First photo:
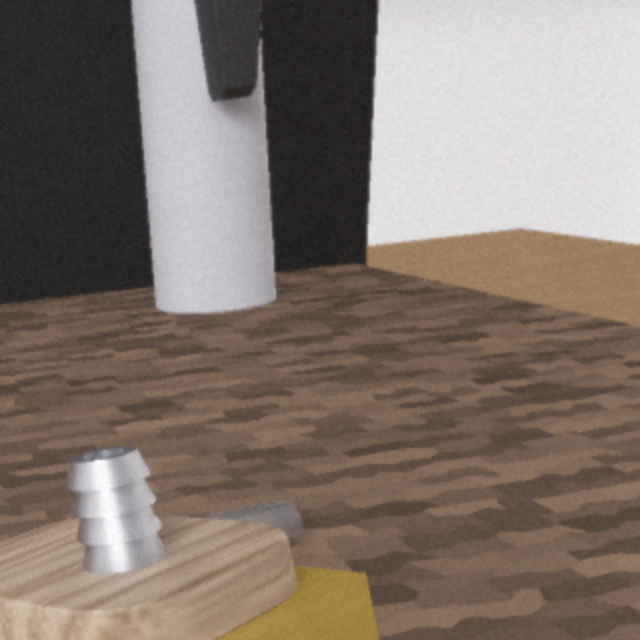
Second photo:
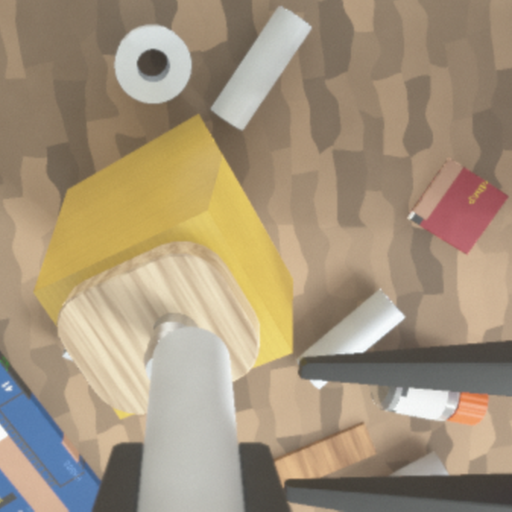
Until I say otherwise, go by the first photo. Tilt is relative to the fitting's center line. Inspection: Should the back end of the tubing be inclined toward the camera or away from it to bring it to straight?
The back end should be inclined 6° away from the camera.
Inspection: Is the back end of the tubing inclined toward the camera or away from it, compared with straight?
The back end is inclined 6° toward the camera.
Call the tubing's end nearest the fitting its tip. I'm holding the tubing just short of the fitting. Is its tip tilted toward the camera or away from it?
Away from the camera.
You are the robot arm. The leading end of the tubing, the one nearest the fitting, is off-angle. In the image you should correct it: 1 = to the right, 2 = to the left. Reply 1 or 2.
1
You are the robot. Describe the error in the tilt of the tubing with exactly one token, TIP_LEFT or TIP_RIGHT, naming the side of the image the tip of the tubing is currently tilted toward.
TIP_LEFT
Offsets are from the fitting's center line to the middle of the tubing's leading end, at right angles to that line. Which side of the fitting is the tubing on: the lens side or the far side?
the lens side
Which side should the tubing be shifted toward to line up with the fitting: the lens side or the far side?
the far side
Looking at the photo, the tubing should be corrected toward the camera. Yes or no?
No
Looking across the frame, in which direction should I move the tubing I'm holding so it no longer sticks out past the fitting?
To the left.
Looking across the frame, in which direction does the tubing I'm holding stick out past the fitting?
To the right.
